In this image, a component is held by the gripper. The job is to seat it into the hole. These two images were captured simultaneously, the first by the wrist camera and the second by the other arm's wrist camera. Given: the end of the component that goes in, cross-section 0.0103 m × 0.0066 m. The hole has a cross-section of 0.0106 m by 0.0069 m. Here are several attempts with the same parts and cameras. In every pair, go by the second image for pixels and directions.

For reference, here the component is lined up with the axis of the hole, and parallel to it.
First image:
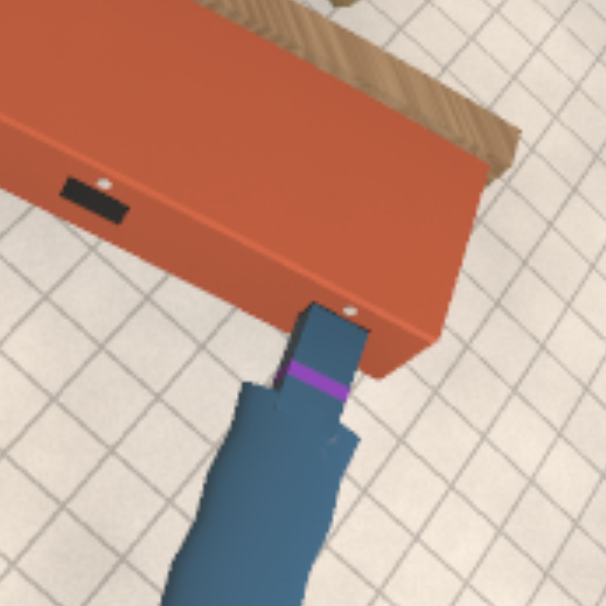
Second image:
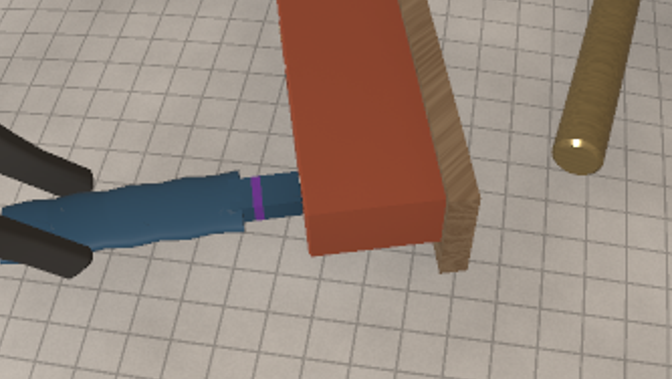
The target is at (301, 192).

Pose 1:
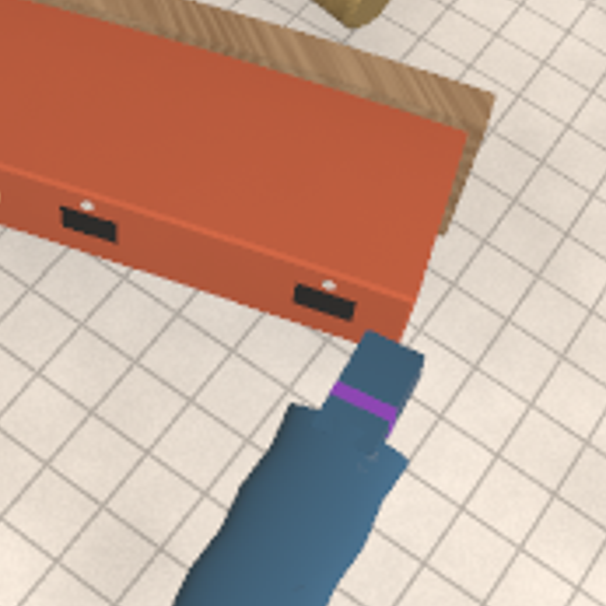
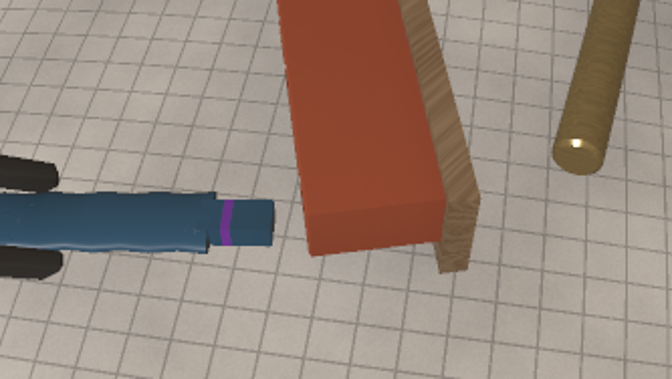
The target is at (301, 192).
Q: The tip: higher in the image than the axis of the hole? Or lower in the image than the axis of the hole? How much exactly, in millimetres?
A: lower, 7.1 mm

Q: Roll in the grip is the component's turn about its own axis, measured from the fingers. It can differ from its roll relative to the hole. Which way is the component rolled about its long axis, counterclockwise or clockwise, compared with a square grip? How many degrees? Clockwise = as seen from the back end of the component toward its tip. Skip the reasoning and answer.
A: counterclockwise, 25°

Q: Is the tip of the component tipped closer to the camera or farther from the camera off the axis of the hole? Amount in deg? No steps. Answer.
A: closer, 6°

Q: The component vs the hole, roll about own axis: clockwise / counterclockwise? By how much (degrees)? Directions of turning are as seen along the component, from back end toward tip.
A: counterclockwise, 7°

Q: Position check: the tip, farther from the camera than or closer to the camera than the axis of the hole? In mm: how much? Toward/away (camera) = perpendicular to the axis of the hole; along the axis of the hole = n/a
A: closer, 13.6 mm
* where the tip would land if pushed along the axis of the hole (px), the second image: (305, 219)
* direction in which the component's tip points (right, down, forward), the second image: [1.00, 0.03, 0.00]

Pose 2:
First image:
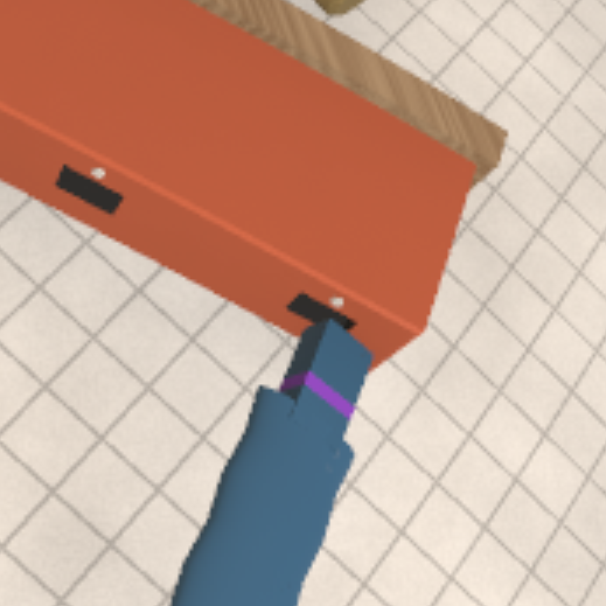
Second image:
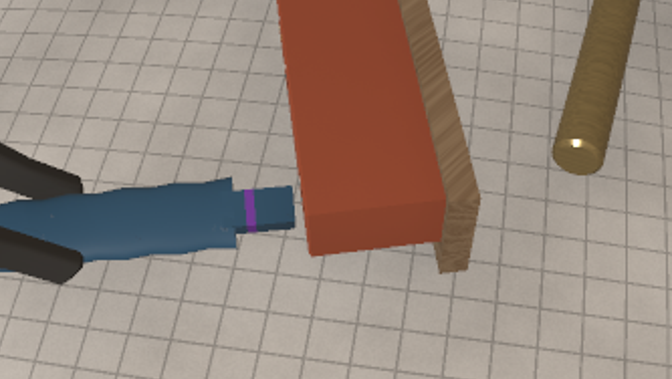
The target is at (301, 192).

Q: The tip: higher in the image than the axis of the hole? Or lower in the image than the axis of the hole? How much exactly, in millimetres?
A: lower, 3.7 mm

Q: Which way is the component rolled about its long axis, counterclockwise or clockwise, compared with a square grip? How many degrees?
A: clockwise, 16°

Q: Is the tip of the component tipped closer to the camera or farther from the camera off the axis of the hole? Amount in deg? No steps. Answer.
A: farther, 1°

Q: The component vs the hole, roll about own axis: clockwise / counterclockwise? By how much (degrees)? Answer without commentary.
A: clockwise, 16°

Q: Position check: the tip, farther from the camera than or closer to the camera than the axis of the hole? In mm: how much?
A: closer, 2.5 mm
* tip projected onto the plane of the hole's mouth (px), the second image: (303, 206)
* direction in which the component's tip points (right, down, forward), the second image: [0.99, -0.09, 0.09]

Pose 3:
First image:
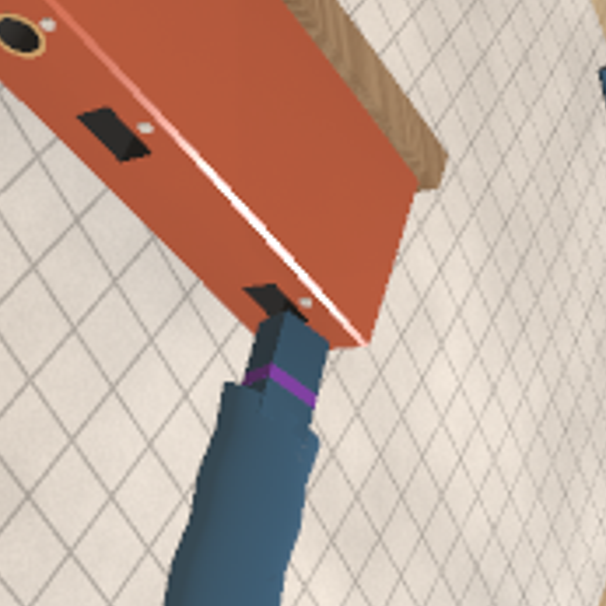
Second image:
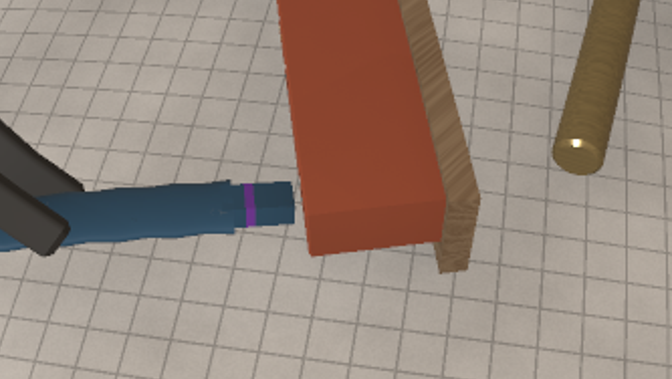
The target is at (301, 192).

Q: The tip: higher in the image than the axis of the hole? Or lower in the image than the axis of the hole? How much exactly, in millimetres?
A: lower, 2.3 mm

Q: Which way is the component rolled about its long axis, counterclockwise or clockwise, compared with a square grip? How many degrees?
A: clockwise, 19°

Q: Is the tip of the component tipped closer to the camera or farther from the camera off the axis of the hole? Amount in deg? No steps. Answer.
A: farther, 4°

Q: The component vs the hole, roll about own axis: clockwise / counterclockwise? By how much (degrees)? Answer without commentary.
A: counterclockwise, 13°

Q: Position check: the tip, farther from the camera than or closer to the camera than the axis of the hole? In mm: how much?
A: closer, 4.1 mm
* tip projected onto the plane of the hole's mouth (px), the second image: (302, 201)
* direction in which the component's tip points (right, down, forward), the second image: [0.98, -0.07, 0.16]

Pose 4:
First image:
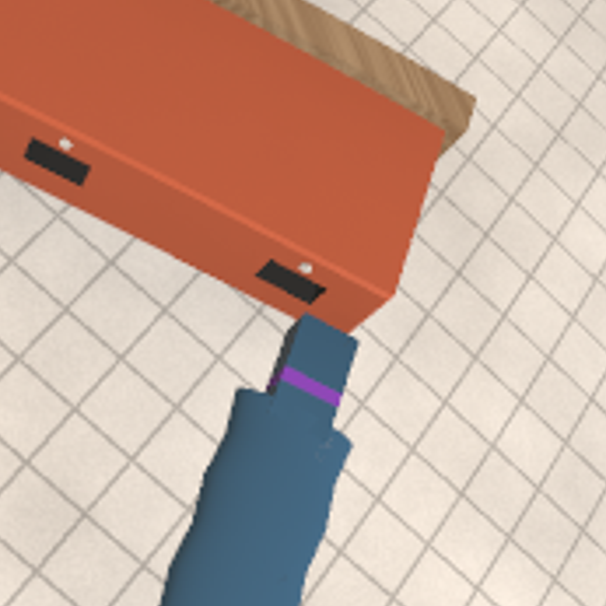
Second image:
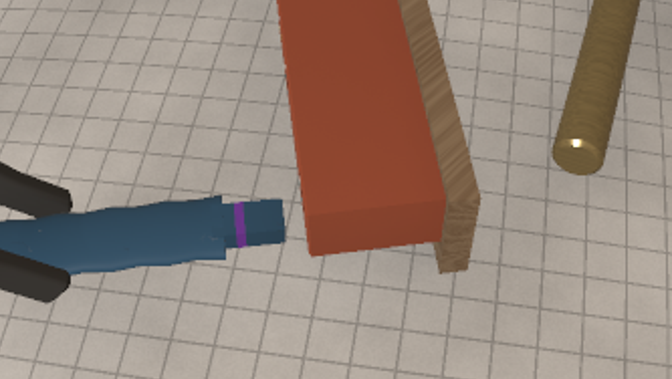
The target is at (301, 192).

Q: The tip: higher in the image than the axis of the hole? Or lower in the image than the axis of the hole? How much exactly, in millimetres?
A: lower, 6.9 mm

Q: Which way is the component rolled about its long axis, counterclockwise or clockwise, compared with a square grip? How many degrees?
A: 0°

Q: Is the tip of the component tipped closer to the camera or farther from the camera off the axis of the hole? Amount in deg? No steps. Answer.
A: farther, 2°

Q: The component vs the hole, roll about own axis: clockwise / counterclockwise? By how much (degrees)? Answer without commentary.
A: 0°

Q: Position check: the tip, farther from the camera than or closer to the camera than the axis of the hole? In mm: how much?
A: closer, 4.5 mm
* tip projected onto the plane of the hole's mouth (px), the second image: (304, 217)
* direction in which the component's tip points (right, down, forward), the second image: [0.99, -0.11, 0.11]

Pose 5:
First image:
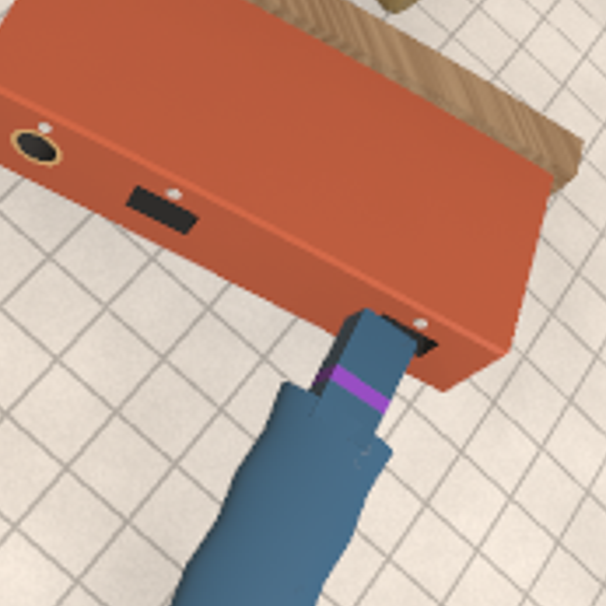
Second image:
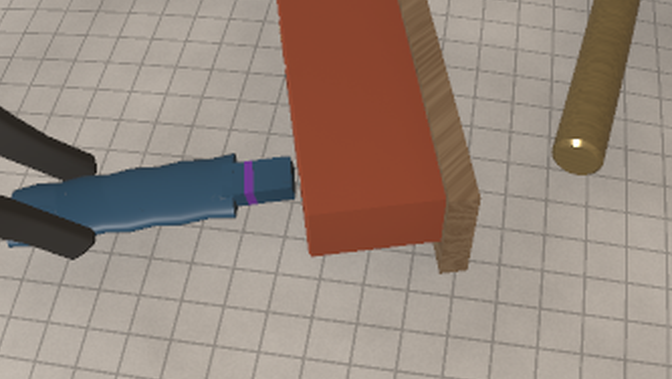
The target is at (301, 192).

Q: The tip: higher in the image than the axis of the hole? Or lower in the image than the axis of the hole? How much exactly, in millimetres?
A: higher, 4.5 mm

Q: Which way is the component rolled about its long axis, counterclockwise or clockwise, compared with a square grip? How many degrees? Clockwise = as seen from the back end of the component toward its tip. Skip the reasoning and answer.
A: clockwise, 5°

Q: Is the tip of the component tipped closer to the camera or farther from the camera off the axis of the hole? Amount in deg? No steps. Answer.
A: closer, 9°

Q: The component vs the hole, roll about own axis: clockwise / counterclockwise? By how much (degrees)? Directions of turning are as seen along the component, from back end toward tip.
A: clockwise, 5°

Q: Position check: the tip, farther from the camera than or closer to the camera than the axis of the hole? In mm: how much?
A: farther, 0.8 mm
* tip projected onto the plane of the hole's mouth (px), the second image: (299, 176)
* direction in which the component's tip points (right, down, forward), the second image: [0.99, -0.10, -0.08]
